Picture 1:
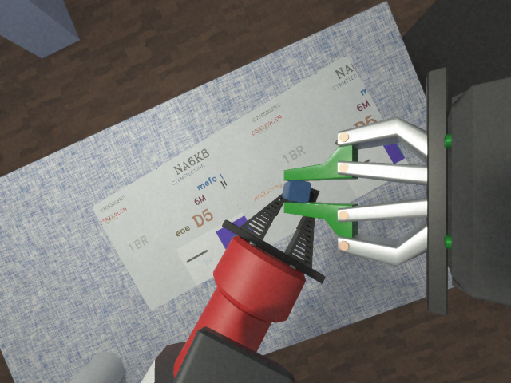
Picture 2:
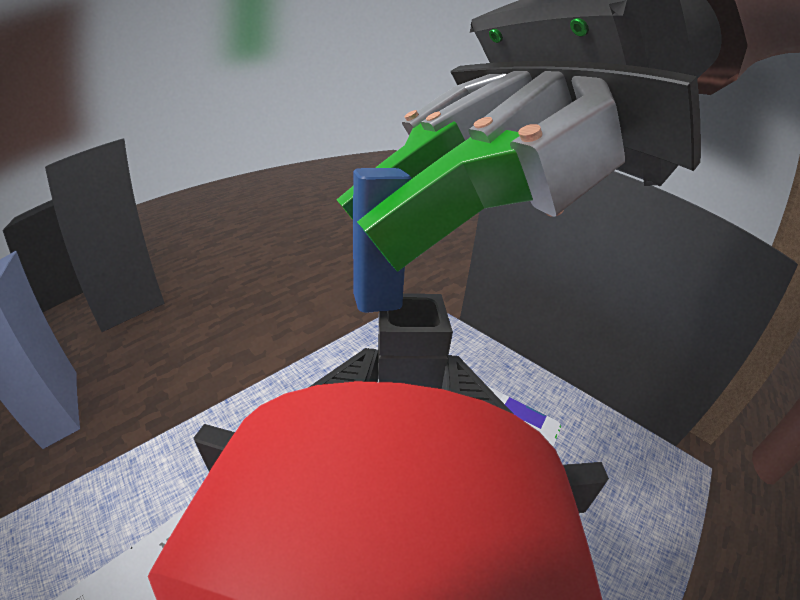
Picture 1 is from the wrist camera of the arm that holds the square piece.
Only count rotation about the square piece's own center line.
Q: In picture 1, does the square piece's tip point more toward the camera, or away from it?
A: away

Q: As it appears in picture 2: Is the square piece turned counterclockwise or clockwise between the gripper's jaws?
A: clockwise

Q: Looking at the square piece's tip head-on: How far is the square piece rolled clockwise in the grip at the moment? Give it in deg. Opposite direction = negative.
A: -9
